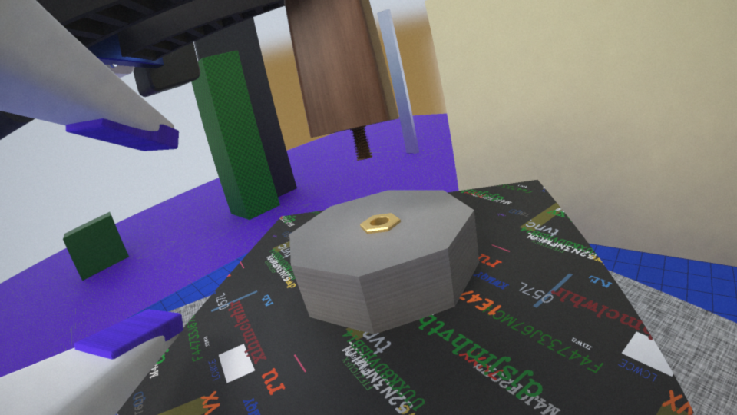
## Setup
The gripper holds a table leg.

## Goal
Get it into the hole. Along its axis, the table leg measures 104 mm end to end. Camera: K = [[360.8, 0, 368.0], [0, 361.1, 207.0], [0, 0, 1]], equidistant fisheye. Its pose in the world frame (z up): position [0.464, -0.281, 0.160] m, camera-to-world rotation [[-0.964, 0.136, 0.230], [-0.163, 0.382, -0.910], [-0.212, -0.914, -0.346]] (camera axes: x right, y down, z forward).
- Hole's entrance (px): (379, 221)
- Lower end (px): (364, 158)
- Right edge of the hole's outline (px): (389, 218)
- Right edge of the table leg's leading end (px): (372, 156)
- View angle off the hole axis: 67°
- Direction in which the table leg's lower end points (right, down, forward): [0.21, 0.95, 0.21]
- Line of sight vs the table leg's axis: 85°
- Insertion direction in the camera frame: [0.21, 0.91, 0.35]
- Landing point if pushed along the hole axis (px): (379, 223)
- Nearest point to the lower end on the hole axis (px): (365, 157)

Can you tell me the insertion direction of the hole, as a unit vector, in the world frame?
[0.00, 0.00, -1.00]

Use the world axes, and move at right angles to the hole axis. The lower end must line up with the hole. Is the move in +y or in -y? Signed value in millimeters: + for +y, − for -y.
-2.0

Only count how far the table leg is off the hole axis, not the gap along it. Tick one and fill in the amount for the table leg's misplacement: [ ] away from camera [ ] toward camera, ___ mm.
Toward camera, 2.0 mm

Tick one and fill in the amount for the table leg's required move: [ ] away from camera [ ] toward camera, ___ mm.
Away from camera, 2.0 mm

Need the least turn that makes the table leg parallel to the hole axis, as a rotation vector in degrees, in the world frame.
[-8, -2, 0]

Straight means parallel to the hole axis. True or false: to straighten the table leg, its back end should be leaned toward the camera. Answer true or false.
true

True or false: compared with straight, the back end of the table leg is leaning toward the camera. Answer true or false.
false

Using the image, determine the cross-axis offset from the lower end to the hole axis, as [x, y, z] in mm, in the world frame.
[0.1, -2.0, 0.0]
